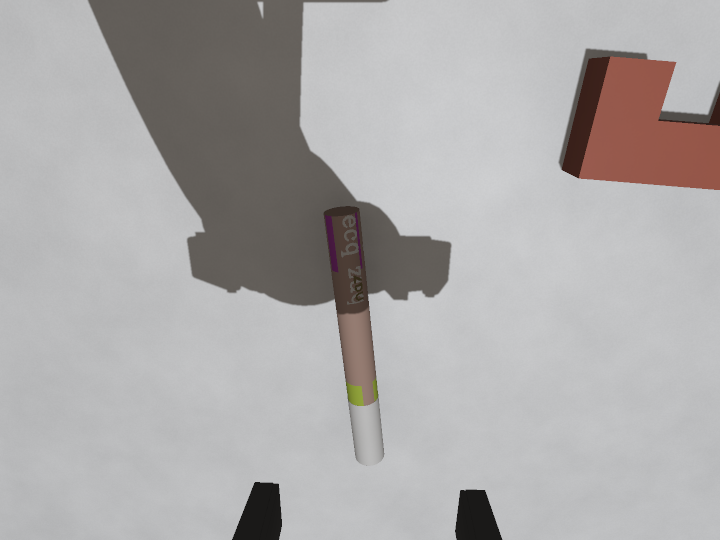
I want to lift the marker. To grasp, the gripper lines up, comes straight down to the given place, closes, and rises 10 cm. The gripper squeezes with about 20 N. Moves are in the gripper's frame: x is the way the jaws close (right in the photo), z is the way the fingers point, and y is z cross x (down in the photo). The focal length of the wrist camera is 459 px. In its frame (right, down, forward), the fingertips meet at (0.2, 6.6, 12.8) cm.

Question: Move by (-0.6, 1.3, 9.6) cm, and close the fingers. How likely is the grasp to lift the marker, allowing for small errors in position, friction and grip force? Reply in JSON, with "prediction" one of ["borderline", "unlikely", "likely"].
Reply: {"prediction": "unlikely"}

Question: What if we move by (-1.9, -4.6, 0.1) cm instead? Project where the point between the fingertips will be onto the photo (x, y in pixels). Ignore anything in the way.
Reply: (292, 362)

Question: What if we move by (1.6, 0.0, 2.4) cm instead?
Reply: (418, 445)

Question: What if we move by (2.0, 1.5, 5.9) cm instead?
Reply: (418, 411)
